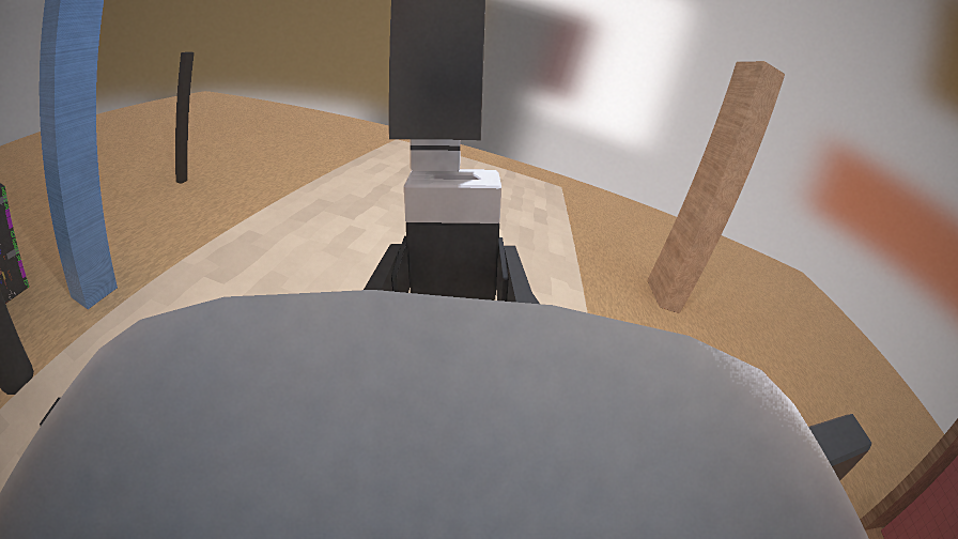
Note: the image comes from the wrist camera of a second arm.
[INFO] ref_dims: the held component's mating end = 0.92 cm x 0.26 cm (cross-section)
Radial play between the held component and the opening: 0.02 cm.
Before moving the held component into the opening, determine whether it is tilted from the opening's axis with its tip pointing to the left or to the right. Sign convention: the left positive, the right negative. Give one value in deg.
1

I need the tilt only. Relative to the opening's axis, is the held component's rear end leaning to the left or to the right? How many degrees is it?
1 deg right

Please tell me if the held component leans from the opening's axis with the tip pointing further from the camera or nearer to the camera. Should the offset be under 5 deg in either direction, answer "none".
nearer

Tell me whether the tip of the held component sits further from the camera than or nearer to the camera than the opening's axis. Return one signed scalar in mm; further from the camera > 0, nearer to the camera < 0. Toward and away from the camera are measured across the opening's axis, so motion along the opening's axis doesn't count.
3

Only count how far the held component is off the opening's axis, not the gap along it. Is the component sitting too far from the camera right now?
Yes

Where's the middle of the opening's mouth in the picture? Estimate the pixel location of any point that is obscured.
(453,176)

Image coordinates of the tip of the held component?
(435,170)

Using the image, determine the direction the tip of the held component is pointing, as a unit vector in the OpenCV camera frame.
[-0.03, 0.92, 0.39]

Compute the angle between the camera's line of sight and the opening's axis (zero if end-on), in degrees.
73

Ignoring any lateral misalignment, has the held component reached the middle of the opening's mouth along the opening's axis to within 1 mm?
yes

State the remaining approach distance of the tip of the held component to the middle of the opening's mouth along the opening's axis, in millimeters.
1 mm

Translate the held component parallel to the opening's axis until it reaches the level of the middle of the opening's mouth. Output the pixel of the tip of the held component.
(435,172)
